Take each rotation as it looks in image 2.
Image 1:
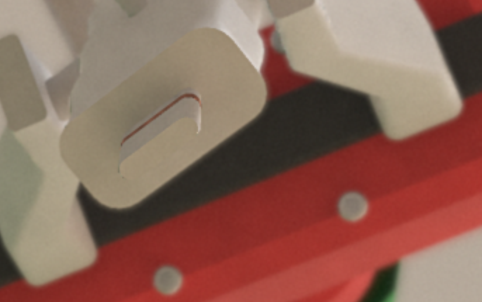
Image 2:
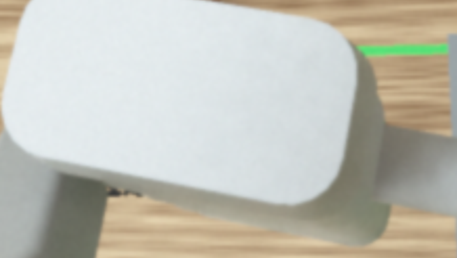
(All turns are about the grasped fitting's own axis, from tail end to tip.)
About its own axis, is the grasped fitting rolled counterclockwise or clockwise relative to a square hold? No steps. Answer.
clockwise

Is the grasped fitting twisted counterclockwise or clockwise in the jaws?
clockwise
